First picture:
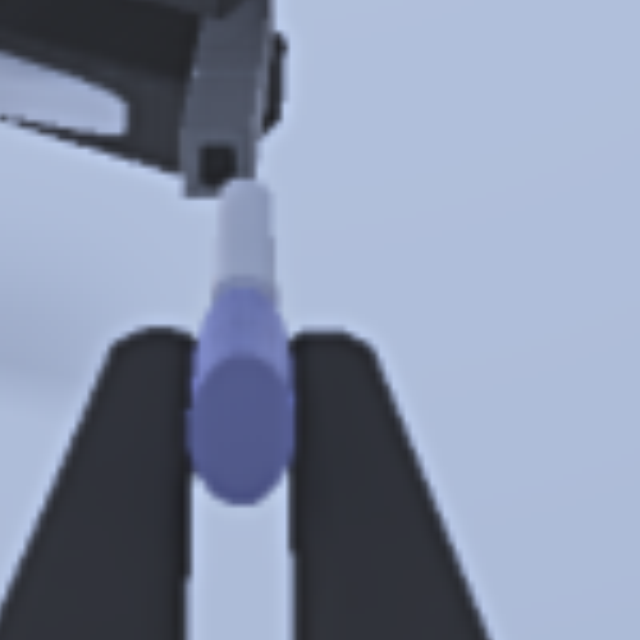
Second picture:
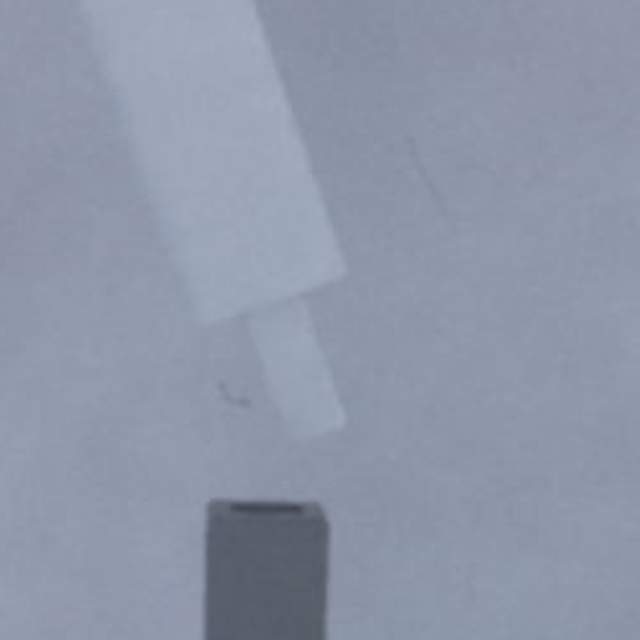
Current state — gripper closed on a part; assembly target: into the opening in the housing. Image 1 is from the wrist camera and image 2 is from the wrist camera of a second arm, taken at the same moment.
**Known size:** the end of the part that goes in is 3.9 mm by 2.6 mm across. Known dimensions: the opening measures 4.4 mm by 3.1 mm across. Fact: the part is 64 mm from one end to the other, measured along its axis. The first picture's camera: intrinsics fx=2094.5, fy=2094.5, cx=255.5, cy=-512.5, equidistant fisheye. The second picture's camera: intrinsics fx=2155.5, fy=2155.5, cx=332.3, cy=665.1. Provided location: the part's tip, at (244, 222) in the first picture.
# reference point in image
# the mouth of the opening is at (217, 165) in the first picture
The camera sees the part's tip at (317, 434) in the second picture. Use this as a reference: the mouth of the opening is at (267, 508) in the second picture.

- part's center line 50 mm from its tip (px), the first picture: (242, 367)
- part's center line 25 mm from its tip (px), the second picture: (174, 31)
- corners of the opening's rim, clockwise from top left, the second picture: (229, 502), (302, 504), (305, 513), (230, 512)
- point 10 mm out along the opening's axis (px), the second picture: (271, 341)
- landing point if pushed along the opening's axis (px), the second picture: (314, 501)
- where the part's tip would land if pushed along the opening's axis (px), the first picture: (247, 197)
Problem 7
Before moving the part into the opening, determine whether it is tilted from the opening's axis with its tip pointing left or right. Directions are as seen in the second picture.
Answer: right
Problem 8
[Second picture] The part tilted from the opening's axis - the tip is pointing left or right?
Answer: right
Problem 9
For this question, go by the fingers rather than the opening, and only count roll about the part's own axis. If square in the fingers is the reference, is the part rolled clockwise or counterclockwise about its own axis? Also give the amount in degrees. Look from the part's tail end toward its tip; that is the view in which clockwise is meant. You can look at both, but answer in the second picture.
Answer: clockwise, 1.0°
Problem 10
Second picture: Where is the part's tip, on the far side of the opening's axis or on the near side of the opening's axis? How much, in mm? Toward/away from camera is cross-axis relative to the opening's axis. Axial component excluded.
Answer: far side, 2.7 mm
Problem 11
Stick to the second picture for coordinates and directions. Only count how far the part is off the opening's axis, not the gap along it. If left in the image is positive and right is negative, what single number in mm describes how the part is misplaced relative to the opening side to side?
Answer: -2.9 mm
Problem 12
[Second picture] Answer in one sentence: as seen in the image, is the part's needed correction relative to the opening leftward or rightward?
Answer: Its needed correction is leftward.
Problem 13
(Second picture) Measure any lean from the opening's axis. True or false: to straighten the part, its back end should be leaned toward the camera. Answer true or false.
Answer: true
